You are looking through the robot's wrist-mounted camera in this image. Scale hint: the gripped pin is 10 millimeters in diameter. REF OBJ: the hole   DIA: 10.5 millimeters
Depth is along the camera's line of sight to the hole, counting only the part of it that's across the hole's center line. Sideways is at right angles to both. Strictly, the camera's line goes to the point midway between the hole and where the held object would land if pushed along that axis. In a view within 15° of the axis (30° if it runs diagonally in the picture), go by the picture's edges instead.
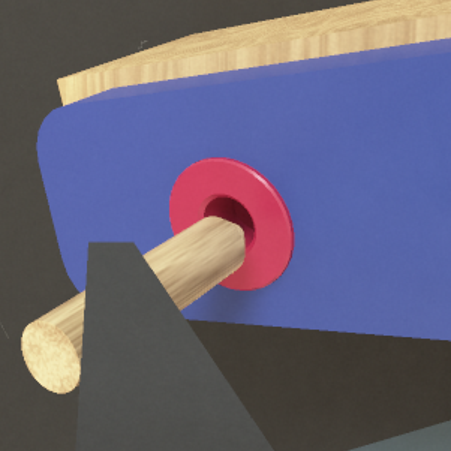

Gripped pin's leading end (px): (235, 233)
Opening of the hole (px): (226, 225)
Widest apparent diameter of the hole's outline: 59 px
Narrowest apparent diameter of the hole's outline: 45 px
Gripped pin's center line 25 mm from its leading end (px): (157, 285)
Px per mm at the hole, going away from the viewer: 4.4
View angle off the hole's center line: 37 deg
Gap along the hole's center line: 6.4 mm
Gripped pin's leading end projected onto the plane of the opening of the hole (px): (253, 221)
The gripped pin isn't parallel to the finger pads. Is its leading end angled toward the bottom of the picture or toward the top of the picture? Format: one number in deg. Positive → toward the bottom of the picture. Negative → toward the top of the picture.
1
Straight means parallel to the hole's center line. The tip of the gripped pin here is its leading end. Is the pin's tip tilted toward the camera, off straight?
No.
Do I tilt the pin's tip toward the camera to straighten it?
Yes.
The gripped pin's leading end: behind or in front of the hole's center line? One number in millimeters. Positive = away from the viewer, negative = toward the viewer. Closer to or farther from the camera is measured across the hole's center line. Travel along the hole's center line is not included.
-5.4
